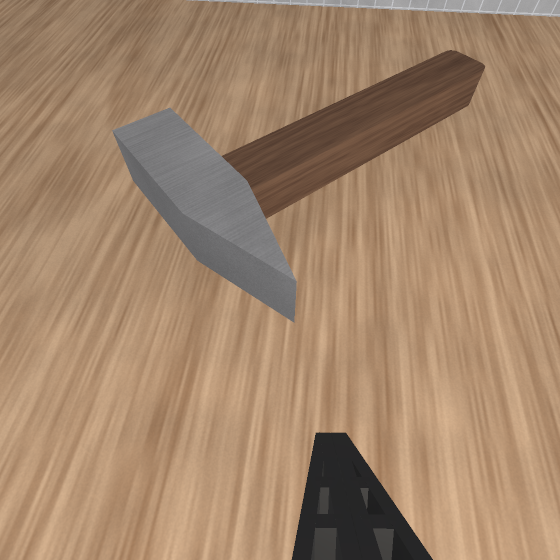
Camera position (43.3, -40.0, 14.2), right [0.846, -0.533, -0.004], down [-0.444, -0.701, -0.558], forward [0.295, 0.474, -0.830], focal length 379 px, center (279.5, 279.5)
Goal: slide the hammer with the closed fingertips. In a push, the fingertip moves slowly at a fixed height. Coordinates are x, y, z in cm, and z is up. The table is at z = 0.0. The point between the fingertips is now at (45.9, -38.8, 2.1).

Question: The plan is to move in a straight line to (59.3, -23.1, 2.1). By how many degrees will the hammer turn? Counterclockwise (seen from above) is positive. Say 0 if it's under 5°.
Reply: 21

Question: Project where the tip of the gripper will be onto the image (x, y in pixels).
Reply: (356, 77)

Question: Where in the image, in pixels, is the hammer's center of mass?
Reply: (215, 190)

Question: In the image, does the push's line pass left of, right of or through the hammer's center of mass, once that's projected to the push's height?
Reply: Right of it
